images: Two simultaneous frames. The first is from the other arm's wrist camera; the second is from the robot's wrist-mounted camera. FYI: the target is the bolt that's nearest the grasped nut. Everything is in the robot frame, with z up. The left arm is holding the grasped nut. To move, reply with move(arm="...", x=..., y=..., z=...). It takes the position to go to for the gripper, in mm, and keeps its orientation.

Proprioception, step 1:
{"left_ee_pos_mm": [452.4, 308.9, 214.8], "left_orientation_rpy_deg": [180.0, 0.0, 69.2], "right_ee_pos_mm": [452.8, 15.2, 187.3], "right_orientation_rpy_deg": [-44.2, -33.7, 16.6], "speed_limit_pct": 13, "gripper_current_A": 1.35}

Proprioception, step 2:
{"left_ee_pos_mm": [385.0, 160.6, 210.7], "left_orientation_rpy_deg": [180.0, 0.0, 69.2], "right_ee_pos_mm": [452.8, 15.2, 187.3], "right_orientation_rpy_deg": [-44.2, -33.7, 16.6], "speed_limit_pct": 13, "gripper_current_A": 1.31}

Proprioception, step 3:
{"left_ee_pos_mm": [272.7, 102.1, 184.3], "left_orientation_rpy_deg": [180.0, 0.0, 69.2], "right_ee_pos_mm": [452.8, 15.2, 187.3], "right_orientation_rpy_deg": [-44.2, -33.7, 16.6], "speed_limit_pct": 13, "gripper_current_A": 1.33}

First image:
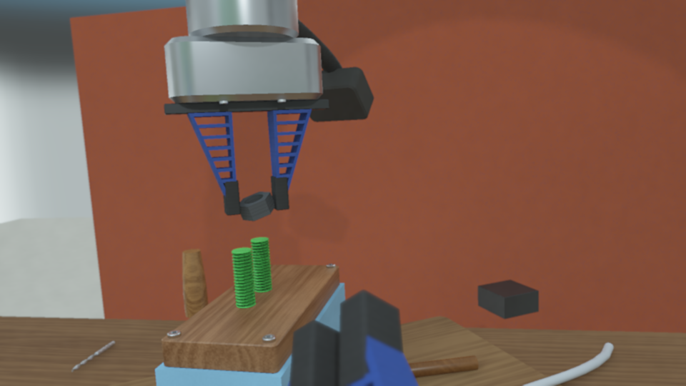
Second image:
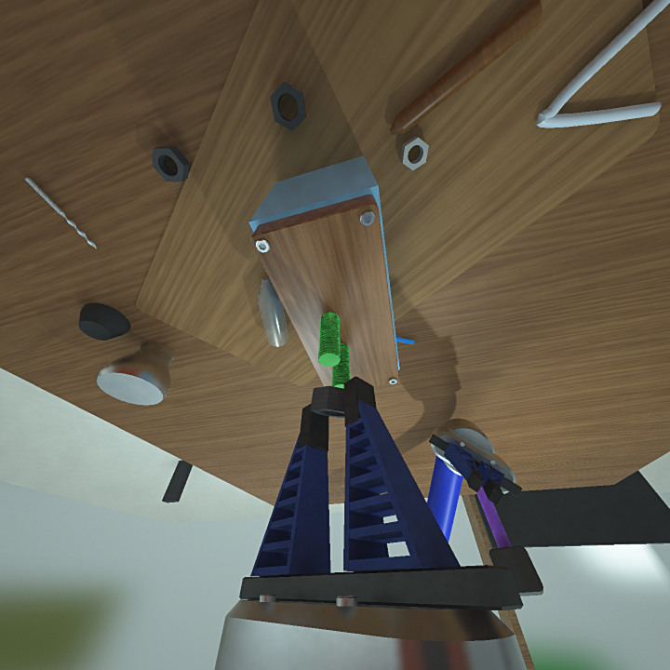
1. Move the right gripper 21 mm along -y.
move(arm="right", x=452.8, y=-5.8, z=187.3)

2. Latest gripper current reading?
1.33 A
